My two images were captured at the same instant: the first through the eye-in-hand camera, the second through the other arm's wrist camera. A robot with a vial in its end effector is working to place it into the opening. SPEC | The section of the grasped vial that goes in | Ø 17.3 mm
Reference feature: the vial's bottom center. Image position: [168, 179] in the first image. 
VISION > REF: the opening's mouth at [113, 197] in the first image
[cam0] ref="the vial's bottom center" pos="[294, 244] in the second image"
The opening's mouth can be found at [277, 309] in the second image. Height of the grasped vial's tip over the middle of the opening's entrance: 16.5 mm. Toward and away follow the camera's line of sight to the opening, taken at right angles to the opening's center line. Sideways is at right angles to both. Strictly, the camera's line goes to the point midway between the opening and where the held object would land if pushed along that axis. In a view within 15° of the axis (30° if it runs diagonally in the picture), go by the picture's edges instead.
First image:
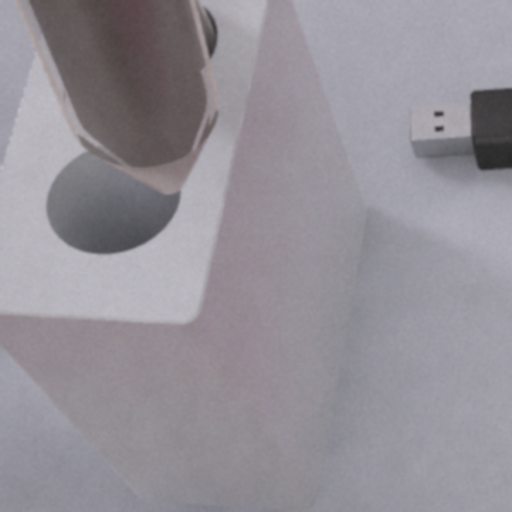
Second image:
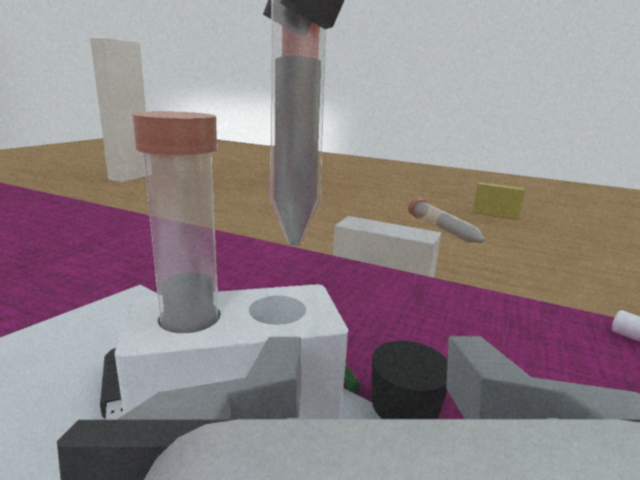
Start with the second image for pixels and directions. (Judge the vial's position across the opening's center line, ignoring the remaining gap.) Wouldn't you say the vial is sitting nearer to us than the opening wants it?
No
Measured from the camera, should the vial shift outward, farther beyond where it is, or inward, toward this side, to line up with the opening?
Inward
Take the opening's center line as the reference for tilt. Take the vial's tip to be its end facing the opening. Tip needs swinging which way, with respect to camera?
Away from the camera.
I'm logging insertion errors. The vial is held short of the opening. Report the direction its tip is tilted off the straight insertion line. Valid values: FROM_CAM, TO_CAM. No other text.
TO_CAM
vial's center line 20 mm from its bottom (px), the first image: [134, 80]
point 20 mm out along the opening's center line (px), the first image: [55, 104]
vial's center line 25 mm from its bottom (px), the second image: [295, 171]
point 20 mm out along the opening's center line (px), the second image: [278, 252]
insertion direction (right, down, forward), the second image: [-0.05, 0.93, 0.35]
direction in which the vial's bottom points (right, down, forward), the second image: [-0.03, 0.98, 0.21]
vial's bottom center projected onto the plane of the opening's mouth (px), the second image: [293, 286]
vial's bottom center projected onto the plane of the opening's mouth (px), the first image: [208, 251]
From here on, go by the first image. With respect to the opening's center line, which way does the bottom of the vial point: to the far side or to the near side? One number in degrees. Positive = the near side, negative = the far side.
-6
